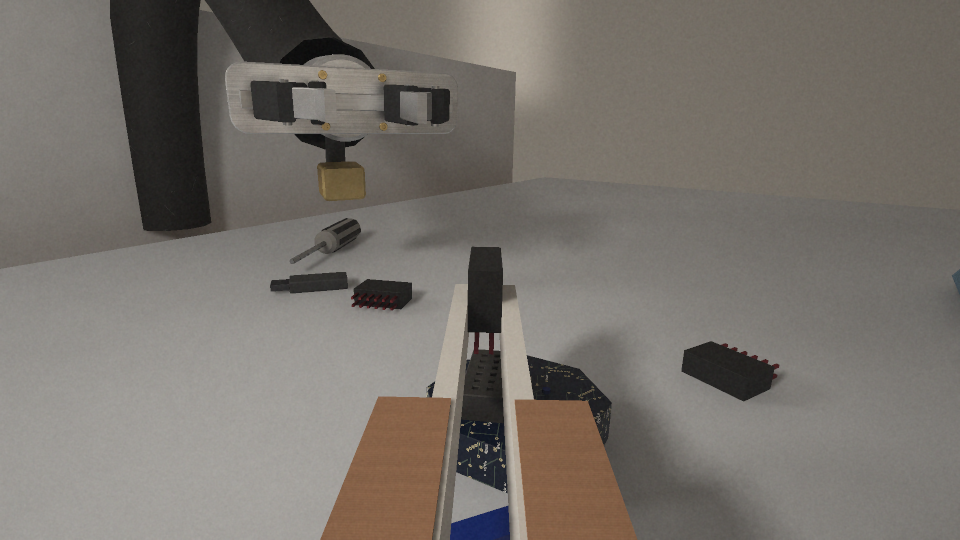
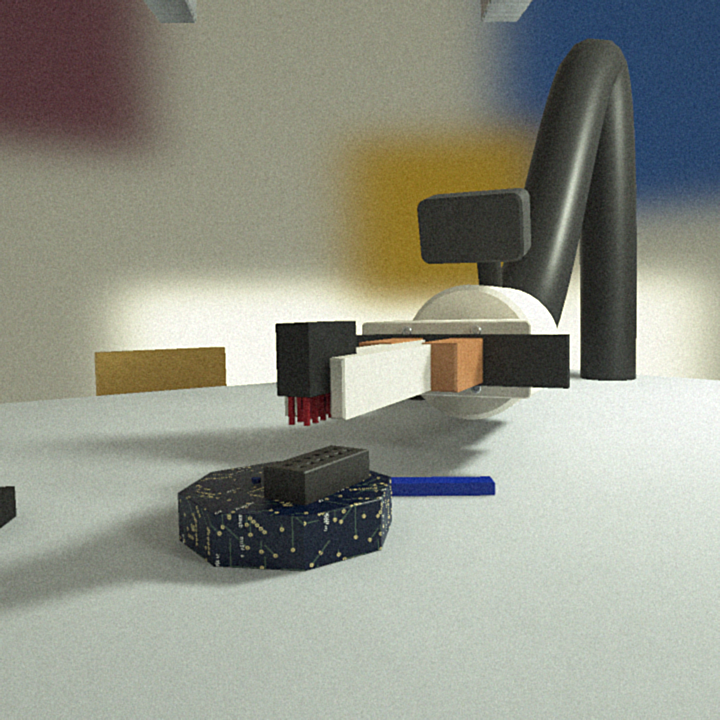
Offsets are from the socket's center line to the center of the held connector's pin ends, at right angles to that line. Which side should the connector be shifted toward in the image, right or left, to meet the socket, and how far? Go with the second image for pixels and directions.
Left, 0.6 mm

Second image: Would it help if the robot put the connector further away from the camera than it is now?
Yes

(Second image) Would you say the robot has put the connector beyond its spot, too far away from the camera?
No
